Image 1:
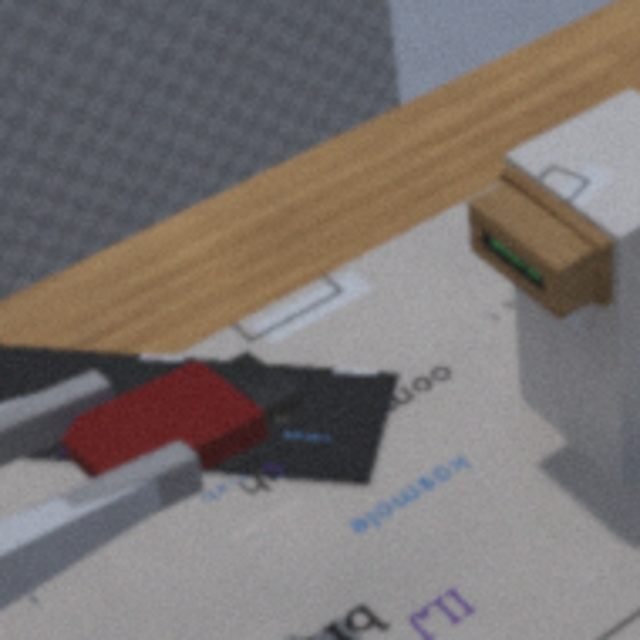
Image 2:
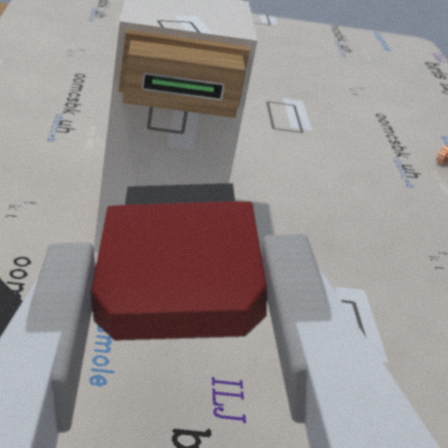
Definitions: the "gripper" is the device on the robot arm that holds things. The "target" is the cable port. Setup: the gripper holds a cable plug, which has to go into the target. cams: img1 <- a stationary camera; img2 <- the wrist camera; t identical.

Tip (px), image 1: (276, 377)
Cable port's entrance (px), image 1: (512, 260)
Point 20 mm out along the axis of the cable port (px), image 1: (448, 296)
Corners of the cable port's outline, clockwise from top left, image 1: (482, 230), (542, 277), (543, 291), (483, 244)
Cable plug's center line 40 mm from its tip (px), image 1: (118, 453)
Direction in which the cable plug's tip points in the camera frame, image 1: [0.77, -0.40, 0.50]
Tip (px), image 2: (180, 192)
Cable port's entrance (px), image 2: (183, 86)
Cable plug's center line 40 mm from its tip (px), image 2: (179, 298)
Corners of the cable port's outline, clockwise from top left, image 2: (145, 74), (222, 85), (220, 98), (143, 88)
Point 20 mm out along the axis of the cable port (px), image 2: (182, 115)
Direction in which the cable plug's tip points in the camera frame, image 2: [0.00, -0.38, 0.92]
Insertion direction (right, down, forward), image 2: [0.00, -0.44, 0.90]
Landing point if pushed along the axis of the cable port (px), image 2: (182, 74)
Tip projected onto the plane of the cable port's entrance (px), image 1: (510, 247)
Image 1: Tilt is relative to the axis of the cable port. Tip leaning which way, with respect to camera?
Away from the camera.
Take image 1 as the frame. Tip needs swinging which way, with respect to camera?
Toward the camera.
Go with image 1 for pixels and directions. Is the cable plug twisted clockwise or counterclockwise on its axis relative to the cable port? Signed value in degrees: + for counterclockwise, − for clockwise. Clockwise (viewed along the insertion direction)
10
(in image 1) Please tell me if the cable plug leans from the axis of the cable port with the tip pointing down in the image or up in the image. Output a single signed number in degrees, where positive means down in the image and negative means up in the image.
3
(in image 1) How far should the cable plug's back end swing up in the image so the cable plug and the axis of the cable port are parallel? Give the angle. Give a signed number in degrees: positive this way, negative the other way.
-3
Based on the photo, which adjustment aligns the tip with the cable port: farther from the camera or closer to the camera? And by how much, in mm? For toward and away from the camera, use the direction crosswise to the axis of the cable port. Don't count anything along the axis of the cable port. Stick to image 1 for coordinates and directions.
Farther, 2.3 mm
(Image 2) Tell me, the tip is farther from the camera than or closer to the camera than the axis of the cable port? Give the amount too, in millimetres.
Closer, 3.9 mm
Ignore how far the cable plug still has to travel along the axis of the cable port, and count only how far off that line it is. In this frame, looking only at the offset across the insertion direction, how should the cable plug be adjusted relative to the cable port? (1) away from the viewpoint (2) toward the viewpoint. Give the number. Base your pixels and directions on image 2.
1
